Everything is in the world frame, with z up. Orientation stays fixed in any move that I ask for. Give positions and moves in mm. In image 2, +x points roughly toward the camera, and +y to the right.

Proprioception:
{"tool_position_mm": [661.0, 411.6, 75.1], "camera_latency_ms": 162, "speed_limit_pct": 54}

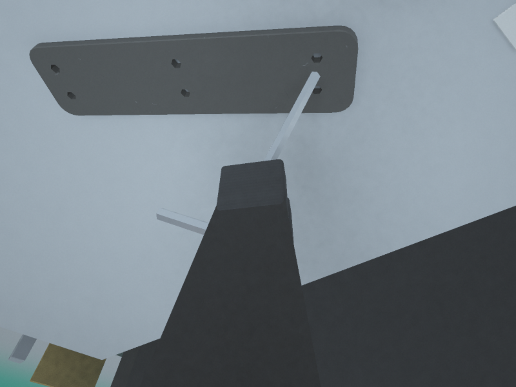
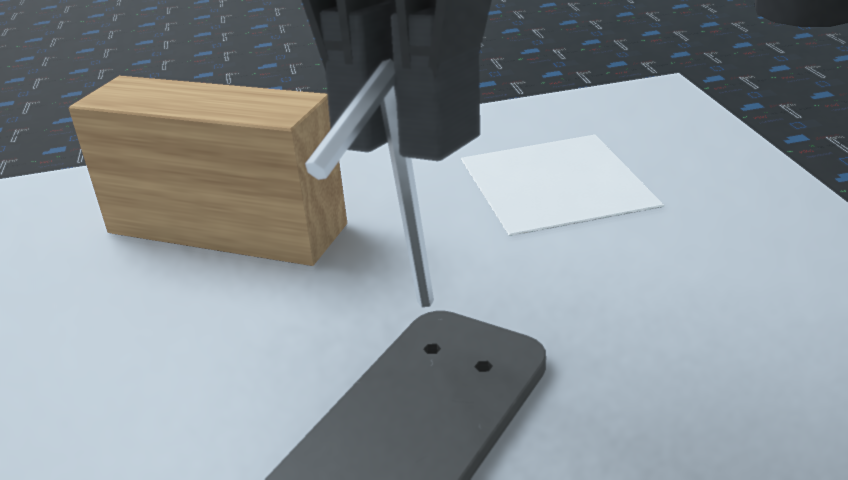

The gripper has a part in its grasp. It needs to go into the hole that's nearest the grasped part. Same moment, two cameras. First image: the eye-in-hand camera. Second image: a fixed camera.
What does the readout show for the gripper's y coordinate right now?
411.6
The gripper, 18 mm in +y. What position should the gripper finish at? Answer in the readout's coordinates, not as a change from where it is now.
[661.0, 429.6, 75.1]
